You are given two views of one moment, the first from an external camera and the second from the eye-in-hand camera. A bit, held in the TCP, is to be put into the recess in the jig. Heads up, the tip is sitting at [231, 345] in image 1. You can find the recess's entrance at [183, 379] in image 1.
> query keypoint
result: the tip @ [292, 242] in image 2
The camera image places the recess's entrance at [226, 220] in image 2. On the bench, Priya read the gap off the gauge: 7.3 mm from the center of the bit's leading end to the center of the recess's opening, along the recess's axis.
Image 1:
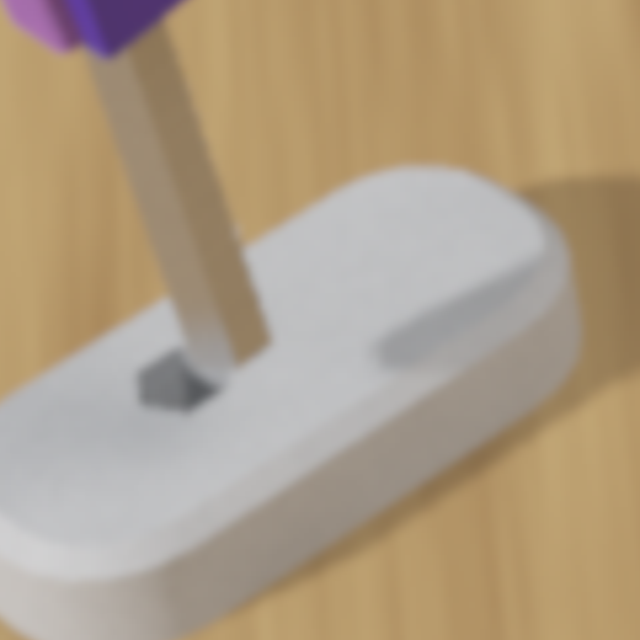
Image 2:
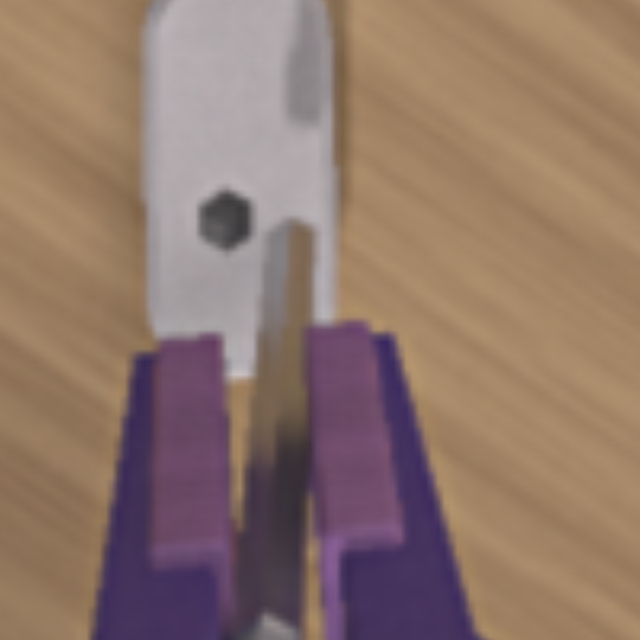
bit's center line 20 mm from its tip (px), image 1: [152, 115]
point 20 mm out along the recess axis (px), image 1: [132, 150]
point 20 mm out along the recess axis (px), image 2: [223, 295]
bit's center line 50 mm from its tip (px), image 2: [274, 531]
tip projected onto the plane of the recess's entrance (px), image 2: [291, 217]
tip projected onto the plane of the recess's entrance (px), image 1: [249, 427]

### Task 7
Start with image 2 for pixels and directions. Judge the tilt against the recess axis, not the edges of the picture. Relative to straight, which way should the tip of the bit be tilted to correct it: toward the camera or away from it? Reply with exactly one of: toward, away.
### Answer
away

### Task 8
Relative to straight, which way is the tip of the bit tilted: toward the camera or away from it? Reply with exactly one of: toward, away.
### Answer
toward

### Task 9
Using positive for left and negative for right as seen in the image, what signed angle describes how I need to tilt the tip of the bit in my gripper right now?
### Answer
3°

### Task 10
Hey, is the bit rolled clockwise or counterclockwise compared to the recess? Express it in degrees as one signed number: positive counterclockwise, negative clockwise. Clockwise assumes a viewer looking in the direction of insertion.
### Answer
2

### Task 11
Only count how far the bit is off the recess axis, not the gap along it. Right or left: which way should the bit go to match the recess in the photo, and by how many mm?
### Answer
Left, 7.2 mm

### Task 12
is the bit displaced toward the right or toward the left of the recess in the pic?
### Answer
toward the right

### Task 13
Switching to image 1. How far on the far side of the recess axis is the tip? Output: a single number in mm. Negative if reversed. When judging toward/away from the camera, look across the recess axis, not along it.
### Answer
-6.3

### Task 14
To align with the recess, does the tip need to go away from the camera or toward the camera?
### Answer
away

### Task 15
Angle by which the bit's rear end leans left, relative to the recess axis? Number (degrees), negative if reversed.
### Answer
5
